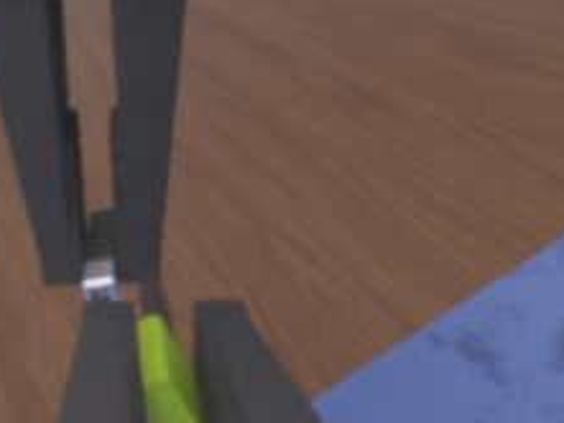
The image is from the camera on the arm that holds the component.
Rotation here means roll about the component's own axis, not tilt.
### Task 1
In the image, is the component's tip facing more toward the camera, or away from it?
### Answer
Away
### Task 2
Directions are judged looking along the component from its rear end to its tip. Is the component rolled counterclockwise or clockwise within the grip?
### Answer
Counterclockwise
